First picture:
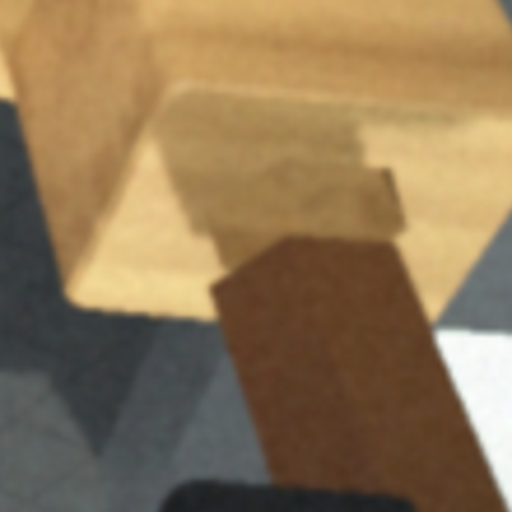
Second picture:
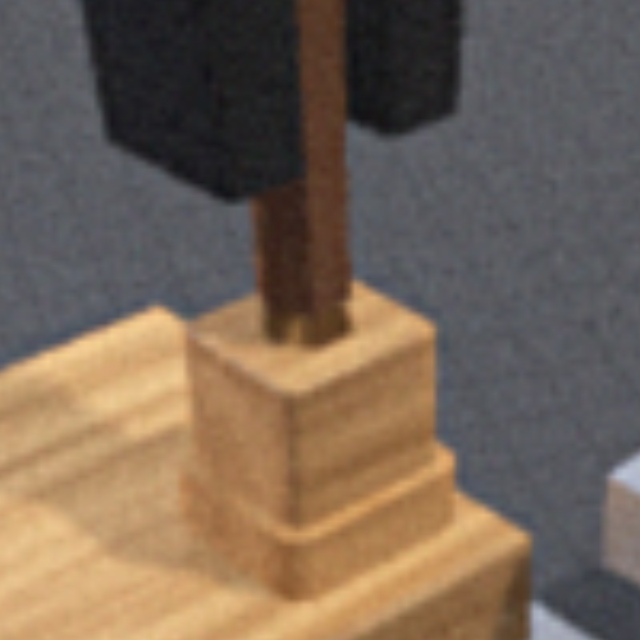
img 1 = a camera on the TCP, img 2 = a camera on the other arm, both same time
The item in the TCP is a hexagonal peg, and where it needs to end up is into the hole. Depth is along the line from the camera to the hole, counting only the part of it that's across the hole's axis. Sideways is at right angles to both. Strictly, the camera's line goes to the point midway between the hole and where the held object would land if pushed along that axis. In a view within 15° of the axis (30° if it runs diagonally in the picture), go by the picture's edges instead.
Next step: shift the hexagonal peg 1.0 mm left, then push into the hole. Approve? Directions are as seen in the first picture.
No. That move goes the wrong way. Move the hexagonal peg 1.0 mm right. Then slide it straight in.
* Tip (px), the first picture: (311, 294)
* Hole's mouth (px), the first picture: (305, 220)
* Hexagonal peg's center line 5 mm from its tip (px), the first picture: (343, 378)
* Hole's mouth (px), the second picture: (308, 325)
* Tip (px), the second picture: (303, 293)
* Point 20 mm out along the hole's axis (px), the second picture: (299, 154)
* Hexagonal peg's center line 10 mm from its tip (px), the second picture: (299, 208)
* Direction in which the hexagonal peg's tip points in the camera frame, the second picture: [-0.01, 0.83, 0.56]
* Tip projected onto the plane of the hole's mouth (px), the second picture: (305, 329)
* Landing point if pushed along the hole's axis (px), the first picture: (285, 225)
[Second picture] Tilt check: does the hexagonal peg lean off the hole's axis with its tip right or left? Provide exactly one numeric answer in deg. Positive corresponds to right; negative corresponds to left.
0
